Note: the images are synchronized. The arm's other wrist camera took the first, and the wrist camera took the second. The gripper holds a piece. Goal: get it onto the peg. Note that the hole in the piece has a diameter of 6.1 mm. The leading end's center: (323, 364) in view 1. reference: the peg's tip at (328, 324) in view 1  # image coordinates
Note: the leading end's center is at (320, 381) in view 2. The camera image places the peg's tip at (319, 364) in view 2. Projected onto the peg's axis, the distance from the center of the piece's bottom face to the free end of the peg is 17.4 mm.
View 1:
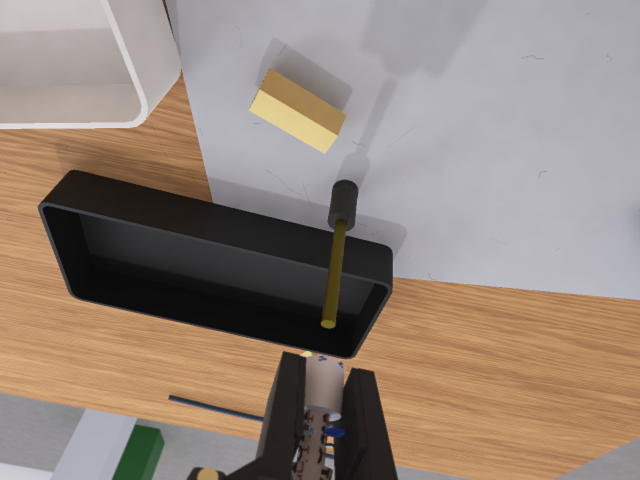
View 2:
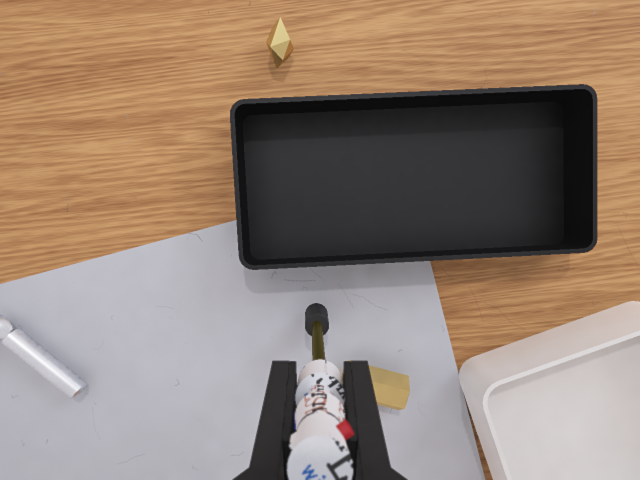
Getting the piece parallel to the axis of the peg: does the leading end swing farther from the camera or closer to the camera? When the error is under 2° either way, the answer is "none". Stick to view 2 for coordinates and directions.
closer
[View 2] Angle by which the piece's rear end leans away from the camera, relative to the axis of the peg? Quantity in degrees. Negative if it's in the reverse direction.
-6
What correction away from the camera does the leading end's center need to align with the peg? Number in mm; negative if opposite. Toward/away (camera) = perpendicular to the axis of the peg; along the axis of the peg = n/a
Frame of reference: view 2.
0.0
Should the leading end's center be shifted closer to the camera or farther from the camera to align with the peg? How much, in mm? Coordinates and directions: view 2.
0.0 mm
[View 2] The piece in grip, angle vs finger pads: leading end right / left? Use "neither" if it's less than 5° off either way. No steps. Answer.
neither
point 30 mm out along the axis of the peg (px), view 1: (318, 397)
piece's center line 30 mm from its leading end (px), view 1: (311, 453)
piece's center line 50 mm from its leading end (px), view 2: (320, 441)
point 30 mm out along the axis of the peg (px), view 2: (320, 396)
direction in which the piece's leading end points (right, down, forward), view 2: [0.00, 0.03, 1.00]
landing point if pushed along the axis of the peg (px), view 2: (319, 364)
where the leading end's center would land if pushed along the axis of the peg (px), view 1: (328, 324)
